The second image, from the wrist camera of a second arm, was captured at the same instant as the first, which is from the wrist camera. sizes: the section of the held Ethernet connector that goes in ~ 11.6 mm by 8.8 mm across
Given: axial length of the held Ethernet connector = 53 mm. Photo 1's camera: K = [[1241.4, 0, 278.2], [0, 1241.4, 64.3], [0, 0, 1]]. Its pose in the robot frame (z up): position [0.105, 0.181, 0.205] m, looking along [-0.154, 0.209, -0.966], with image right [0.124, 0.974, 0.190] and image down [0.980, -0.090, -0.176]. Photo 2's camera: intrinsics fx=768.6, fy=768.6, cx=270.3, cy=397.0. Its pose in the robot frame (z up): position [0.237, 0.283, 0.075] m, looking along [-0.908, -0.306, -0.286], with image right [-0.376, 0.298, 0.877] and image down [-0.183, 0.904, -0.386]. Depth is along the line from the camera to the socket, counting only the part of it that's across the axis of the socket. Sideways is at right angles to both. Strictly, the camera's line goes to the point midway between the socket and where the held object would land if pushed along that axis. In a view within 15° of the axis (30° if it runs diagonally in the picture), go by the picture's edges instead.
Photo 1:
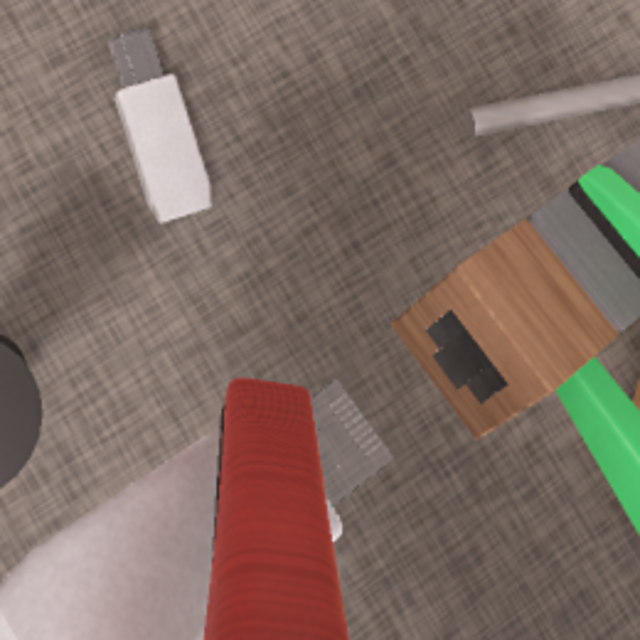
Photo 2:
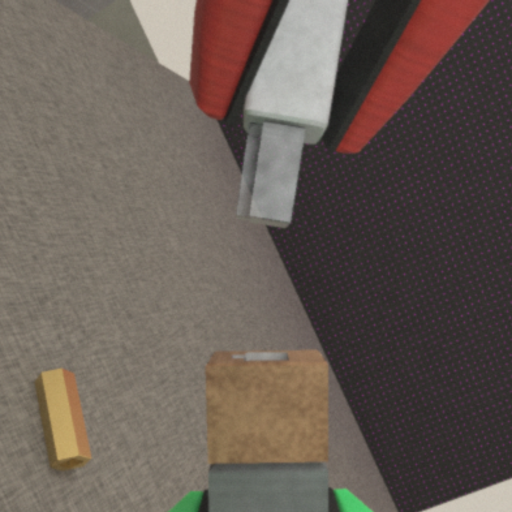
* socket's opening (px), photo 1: [465, 356]
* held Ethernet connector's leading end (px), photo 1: [352, 428]
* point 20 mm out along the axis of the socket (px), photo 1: [368, 432]
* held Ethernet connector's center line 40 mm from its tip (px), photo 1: [116, 604]
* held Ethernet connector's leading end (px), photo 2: [268, 222]
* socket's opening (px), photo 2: [266, 356]
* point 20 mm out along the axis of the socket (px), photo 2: [264, 235]
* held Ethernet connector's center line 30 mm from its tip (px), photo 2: [297, 34]
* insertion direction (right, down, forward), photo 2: [0.01, 0.99, 0.16]
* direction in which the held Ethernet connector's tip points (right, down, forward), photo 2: [-0.16, 0.98, 0.15]
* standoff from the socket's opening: 22.1 mm
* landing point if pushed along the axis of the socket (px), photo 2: [270, 355]
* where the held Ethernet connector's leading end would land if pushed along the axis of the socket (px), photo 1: [460, 345]
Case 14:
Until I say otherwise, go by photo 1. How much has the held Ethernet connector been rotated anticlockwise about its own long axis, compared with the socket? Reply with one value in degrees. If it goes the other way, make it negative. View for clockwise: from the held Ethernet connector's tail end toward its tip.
1.5
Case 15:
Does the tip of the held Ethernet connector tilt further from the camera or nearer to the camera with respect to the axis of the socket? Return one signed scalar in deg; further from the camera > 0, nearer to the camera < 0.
9.7
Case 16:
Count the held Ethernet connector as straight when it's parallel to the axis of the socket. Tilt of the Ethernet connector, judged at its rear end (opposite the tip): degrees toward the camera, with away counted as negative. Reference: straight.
9.7°
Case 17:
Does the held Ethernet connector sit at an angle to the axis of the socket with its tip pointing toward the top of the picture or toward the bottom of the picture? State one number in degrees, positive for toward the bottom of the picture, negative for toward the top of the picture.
0.5
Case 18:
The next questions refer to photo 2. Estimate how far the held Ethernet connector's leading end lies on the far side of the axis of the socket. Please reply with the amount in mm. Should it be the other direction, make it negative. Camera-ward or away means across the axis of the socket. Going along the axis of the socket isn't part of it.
1.6
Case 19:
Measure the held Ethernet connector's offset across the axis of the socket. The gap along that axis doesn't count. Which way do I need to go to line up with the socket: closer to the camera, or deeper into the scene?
Closer to the camera.
